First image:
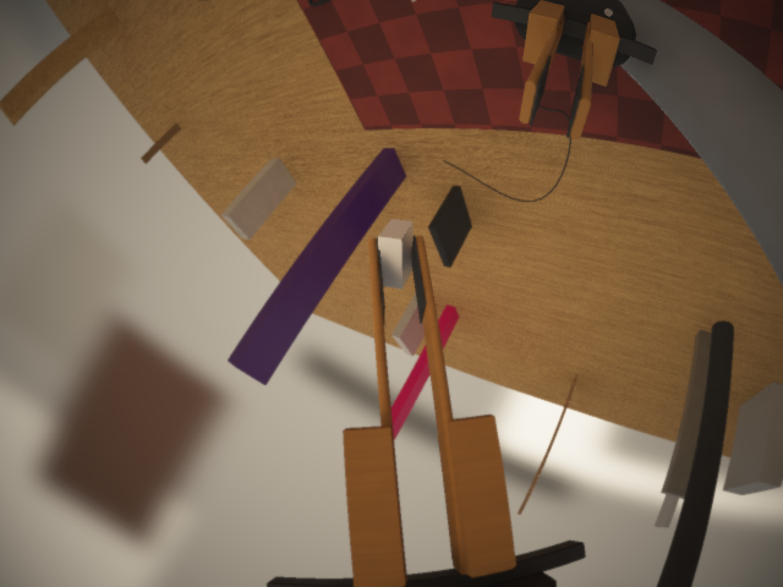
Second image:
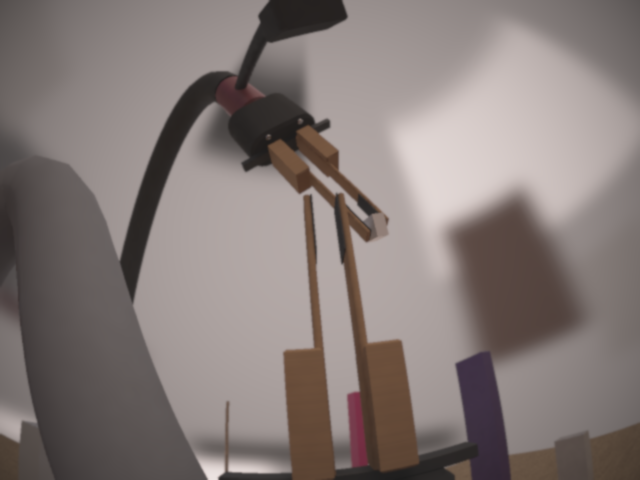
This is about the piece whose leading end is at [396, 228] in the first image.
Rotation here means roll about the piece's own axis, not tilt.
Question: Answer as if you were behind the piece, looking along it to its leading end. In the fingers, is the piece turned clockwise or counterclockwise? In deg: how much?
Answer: counterclockwise, 23°

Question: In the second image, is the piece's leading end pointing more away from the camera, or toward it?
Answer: toward

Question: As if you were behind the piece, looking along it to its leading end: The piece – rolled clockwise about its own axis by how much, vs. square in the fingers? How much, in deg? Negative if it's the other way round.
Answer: -23
